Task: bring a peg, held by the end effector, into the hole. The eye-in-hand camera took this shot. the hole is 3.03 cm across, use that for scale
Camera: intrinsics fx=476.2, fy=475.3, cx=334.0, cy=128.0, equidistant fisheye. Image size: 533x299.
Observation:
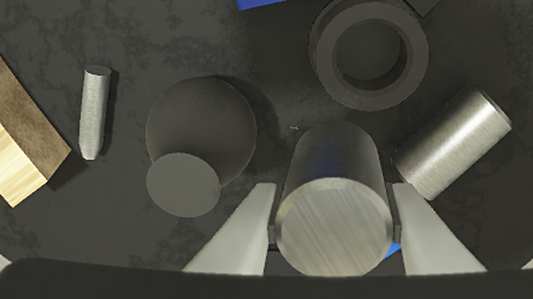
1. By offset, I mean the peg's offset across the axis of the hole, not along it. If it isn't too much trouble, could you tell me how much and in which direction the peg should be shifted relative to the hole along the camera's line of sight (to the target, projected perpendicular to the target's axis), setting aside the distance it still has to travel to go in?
17.2 mm toward the camera
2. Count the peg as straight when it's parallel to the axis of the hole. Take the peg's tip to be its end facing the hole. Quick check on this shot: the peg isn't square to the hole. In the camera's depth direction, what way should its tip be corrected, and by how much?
Toward the camera, 11°
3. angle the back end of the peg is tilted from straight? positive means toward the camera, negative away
+11°
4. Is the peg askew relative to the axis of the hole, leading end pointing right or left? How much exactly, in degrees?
Right, 3 deg
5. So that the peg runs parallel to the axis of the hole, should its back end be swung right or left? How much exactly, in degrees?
Right, 3 deg
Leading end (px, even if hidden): (335, 159)
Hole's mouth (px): (372, 58)
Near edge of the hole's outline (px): (362, 25)
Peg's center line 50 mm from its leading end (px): (334, 226)
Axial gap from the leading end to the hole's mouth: 3.97 cm
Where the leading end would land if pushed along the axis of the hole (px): (327, 113)
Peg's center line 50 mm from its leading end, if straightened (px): (353, 251)
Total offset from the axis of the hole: 3.09 cm
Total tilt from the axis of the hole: 11 deg
